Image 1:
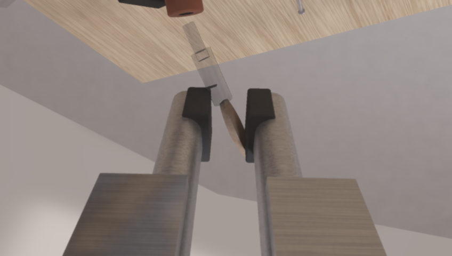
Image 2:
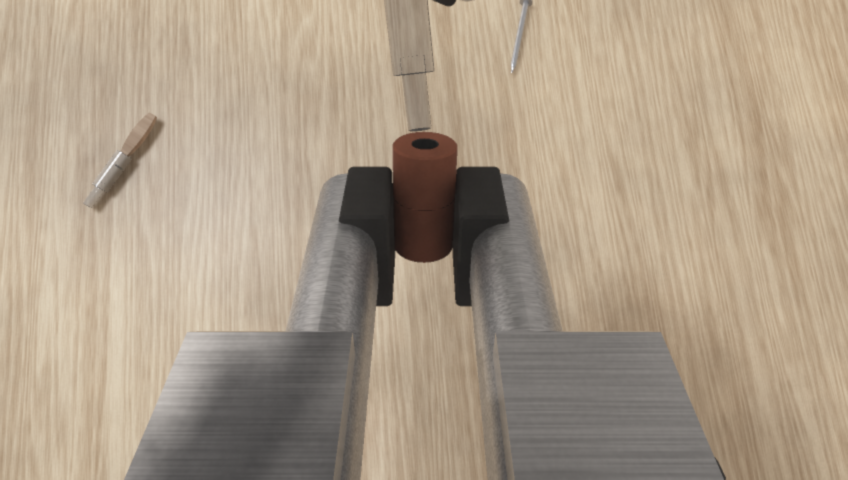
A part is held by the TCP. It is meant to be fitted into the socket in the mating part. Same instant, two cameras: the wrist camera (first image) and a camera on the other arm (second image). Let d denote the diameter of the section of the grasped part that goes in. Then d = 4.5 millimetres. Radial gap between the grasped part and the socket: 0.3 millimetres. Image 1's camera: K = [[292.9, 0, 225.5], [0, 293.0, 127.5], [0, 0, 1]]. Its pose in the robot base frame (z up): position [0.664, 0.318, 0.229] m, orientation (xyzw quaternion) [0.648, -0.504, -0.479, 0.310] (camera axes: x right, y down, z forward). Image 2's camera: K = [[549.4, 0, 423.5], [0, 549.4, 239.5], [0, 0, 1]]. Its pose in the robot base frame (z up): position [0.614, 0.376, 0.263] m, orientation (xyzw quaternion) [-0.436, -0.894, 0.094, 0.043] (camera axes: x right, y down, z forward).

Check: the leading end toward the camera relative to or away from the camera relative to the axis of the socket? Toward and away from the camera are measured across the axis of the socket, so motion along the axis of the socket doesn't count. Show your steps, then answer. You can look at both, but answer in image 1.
Image 1: leading end at (187, 23), socket at (186, 13)
Image 2: leading end at (419, 129), socket at (425, 143)
Let g be the gap along the axis, d the offset away from image 1's camera, and s the offset to the right in image 1
s ≈ 0.0 mm
In image 1 it looks 3.1 mm out along the axis: 0.99 g + 0.14 d = 3.1
In image 2 it looks -1.0 mm across the axis (right is positive): 0.7 d - 0.71 s = -1.0
Solving: g = 3.3 mm, d = -1.4 mm
Answer: toward
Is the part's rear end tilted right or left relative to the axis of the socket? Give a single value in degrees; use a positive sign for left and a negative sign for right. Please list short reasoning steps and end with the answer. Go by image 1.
Leading end at (187, 23)
50 mm back along its center line: (243, 144)
If it were straight, that would be at (211, 158)
The difference has a component of 33.9 px right
At about 2.53 px/mm, that's 33.9 / 2.53 = 13.4 mm
Its rear end leans asin(13.4 / 50) = 16° that way, so its leading end points left
Answer: -16
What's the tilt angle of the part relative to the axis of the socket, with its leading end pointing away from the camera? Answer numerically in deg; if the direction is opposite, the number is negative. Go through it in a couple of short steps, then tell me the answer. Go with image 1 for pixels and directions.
If it were straight, the part would be seen about 83° from end-on
It's seen about 89° from end-on
Its rear end leans 89 - 83 = 6° away from the camera, so its leading end points toward the camera
Answer: -6
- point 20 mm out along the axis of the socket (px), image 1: (196, 71)
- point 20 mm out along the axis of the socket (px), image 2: (426, 36)
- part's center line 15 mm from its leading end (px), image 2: (410, 45)
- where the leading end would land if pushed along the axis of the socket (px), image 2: (419, 146)
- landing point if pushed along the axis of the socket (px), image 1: (185, 13)
